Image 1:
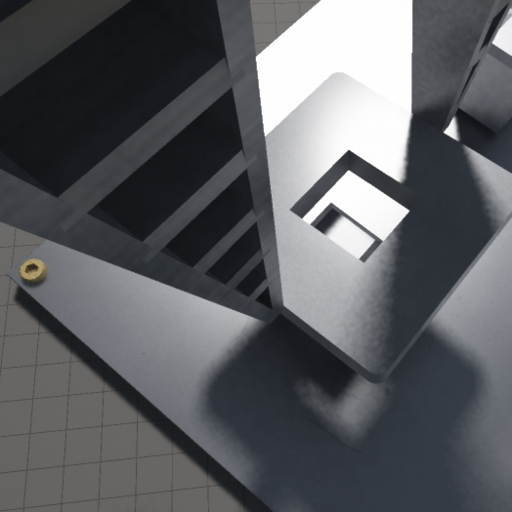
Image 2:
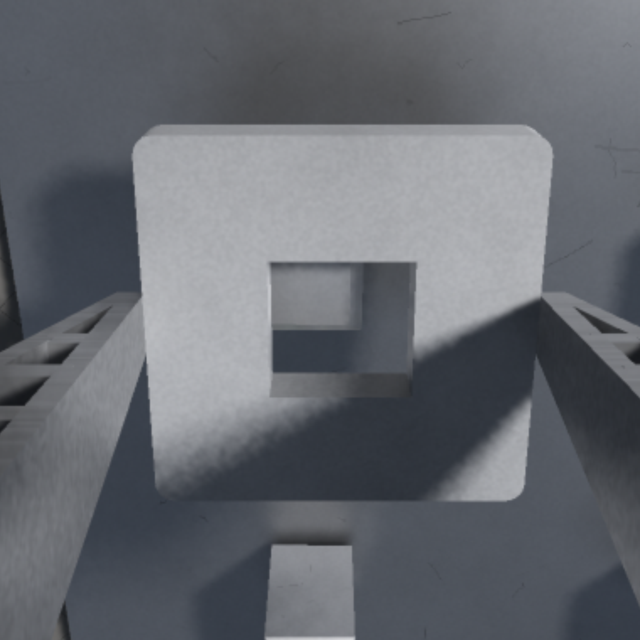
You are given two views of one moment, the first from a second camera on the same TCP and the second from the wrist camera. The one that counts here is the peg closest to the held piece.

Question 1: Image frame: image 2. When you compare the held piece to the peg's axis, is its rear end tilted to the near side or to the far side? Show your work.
If it were straight, the held piece would be seen about 27° from end-on
It's seen about 21° from end-on
Its rear end leans 27 - 21 = 6° to the near side, so its leading end points to the far side
So: Near side
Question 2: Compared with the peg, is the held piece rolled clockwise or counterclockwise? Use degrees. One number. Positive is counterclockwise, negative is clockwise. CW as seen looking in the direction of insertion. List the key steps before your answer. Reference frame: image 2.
Across its leading end, its midline runs from x=154, y=310 to x=525, y=310
Matched to the peg, that would run from x=154, y=310 to x=525, y=310
So it's rolled about 0°
So: 0
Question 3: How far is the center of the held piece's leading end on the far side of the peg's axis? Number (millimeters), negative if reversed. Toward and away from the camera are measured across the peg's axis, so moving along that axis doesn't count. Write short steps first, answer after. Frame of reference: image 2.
Image 2: leading end at x=339, y=310, peg at x=307, y=286
Image 1: leading end at x=355, y=222, peg at x=336, y=243
Let g be the gap along the axis, d the offset away from image 2's camera, and s the offset to the right in image 2
s ≈ 5.0 mm
In image 2 it looks 3.3 mm out along the axis: 0.42 g + 0.9 d - 0.04 s = 3.3
In image 1 it looks 5.3 mm out along the axis: 0.41 g - 0.51 d + 0.76 s = 5.3
Solving: g = 5.4 mm, d = 1.4 mm
So: 1.4
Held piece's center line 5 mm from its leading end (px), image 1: x=355, y=211
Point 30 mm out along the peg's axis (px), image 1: x=343, y=178
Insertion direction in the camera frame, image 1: [-0.07, 0.34, 0.94]
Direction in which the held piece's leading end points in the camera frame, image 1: [0.00, 0.40, 0.92]
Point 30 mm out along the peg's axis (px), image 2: x=302, y=388
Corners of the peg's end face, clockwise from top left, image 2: x=262, y=246, x=350, y=246, x=349, y=324, x=264, y=324
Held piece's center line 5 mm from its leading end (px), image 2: x=340, y=322
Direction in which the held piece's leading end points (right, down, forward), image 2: [0.00, -0.34, 0.94]
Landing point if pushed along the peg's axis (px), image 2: x=339, y=294
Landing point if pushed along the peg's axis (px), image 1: x=354, y=232
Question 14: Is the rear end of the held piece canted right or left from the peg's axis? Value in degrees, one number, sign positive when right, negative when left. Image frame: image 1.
-4
